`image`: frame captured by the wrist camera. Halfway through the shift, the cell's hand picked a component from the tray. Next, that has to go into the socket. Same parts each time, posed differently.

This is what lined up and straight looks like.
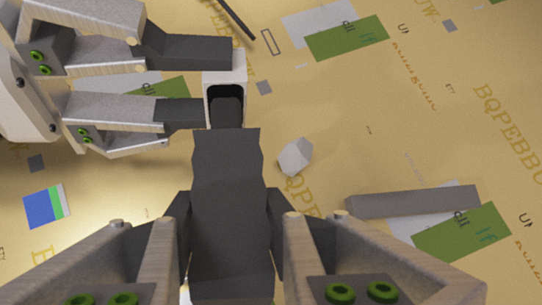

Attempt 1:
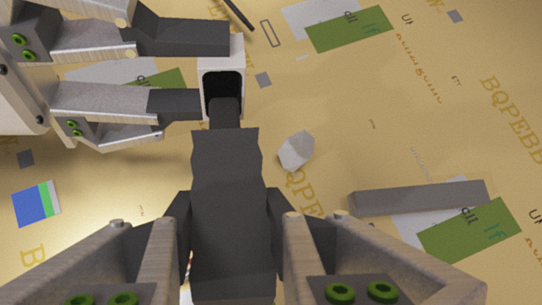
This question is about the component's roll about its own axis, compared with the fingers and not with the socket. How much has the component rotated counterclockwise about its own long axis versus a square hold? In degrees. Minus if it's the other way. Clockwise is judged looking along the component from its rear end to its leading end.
0
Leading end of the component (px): (224, 115)
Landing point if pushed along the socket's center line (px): (223, 111)

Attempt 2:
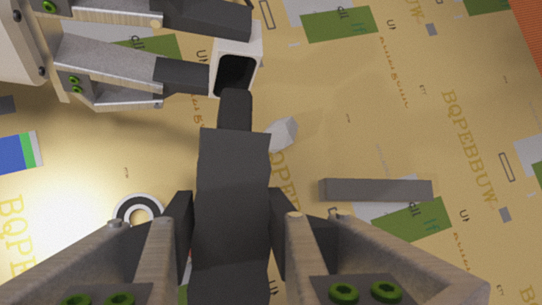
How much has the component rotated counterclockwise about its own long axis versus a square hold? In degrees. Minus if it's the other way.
-6
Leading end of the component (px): (233, 102)
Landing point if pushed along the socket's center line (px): (233, 72)

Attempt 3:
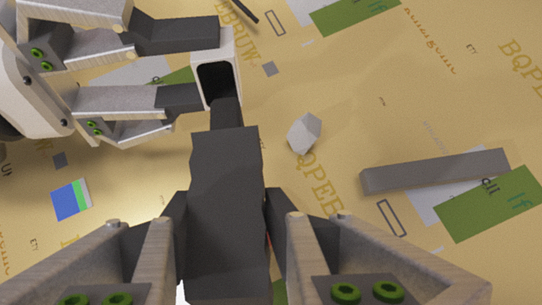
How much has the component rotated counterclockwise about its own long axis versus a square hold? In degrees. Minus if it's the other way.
8
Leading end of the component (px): (228, 115)
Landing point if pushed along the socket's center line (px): (227, 91)

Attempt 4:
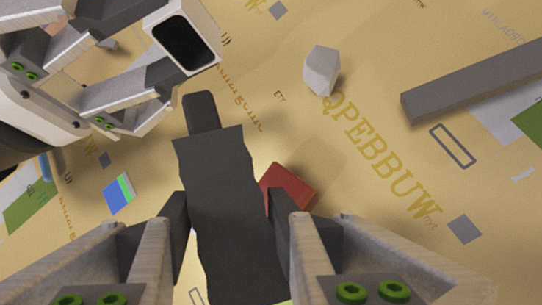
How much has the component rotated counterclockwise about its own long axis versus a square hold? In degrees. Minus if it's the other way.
-1
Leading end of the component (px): (197, 106)
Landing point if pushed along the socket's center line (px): (196, 64)

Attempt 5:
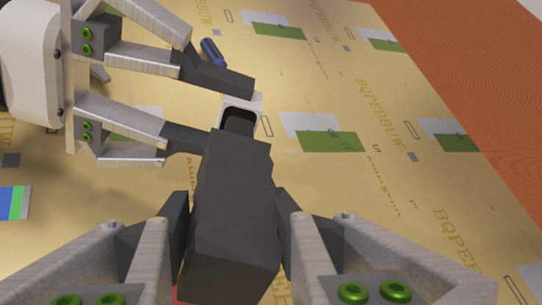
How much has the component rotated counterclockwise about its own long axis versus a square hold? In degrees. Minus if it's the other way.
-18
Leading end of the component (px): (233, 137)
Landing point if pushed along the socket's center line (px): (234, 134)

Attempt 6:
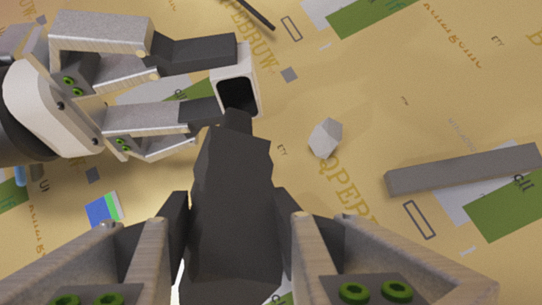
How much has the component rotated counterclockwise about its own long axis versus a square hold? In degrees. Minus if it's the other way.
-20
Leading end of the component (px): (231, 127)
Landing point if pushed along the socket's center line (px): (230, 107)
